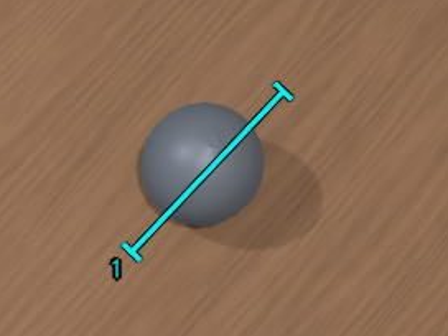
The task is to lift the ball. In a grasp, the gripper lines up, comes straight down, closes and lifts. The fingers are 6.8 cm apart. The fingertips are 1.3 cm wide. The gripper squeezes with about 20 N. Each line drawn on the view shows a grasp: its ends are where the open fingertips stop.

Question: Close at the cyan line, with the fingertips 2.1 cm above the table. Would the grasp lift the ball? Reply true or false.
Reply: true
